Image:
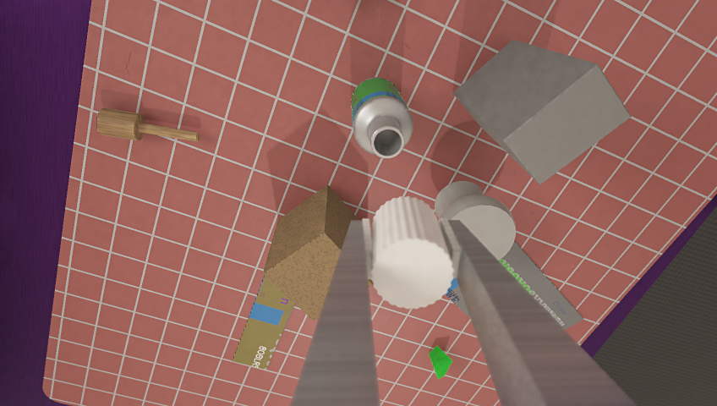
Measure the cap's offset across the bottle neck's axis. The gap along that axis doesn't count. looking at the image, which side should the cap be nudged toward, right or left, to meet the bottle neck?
right

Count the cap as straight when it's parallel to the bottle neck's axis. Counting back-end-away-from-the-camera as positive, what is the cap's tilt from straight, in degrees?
-6 degrees

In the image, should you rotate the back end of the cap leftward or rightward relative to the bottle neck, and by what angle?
Rightward, 2°

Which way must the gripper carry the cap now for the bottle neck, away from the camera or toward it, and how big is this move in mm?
Toward the camera, 7.3 mm.
